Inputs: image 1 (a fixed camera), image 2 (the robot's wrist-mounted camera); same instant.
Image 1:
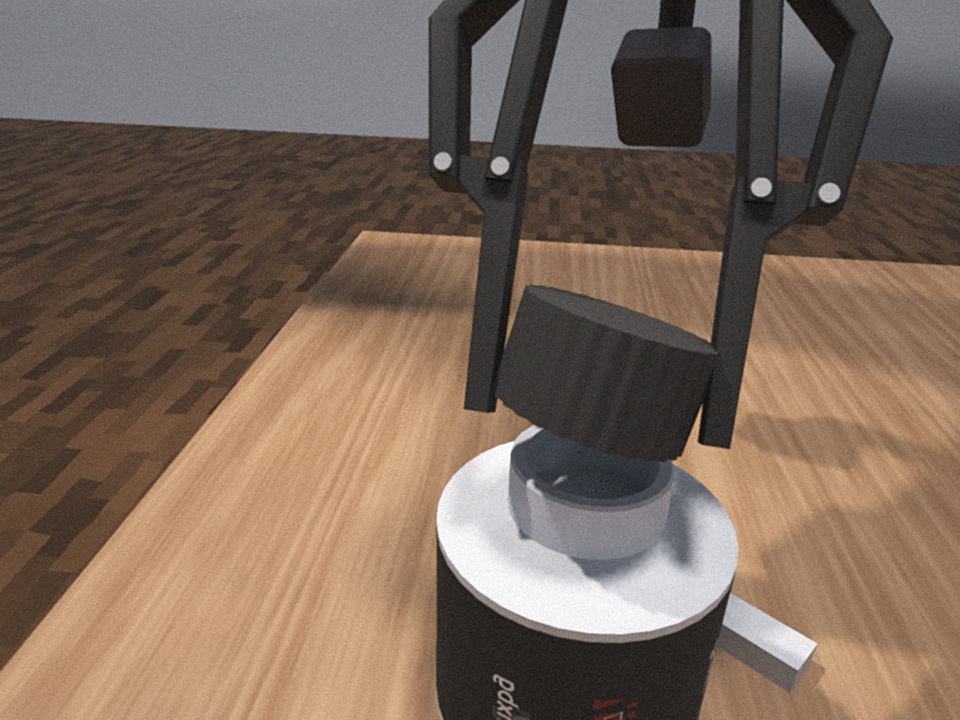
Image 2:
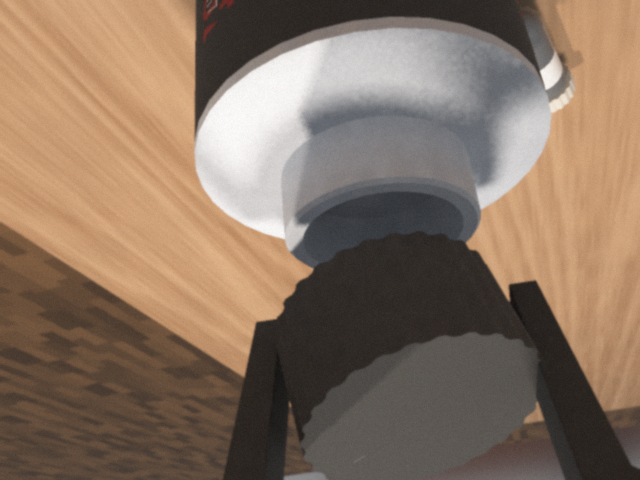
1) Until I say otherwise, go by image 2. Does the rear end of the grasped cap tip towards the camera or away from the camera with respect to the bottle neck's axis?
Towards
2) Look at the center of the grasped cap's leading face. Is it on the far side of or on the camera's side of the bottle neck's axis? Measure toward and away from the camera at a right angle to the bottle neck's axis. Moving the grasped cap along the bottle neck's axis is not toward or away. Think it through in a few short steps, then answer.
Image 2: leading end at [385, 316], bottle neck at [383, 235]
Image 1: leading end at [586, 416], bottle neck at [591, 456]
Let g be the gap along the axis, d the offset away from image 2's camera, and s the offset to the right in image 2
s ≈ -2.1 mm
In image 2 it looks 18.4 mm out along the axis: 0.88 g + 0.48 d = 18.4
In image 1 it looks 10.2 mm out along the axis: 0.83 g - 0.56 d - 0.04 s = 10.2
Solving: g = 17.0 mm, d = 7.1 mm
=> Far side
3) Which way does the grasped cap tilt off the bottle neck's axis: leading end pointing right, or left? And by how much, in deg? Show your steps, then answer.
Leading end at [385, 316]
20 mm back along its center line: [413, 387]
If it were straight, that would be at [397, 402]
The difference has a component of 18.5 px right
At about 4.75 px/mm, that's 18.5 / 4.75 = 3.9 mm
Its rear end leans asin(3.9 / 20) = 11° that way, so its leading end points left
=> Left, 11°
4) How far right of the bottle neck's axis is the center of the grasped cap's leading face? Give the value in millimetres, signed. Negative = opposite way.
-2.1
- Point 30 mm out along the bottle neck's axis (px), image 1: [603, 361]
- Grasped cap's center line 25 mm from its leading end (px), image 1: [618, 326]
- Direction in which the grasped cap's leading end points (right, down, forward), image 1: [-0.29, 0.93, 0.23]
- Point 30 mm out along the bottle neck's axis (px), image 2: [401, 359]
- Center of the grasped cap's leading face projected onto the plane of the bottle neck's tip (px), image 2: [376, 250]
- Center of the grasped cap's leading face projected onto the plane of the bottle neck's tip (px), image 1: [580, 469]
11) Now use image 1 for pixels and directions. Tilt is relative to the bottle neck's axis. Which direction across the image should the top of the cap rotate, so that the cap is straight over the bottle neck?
Left
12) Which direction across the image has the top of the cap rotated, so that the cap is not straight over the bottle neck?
Right
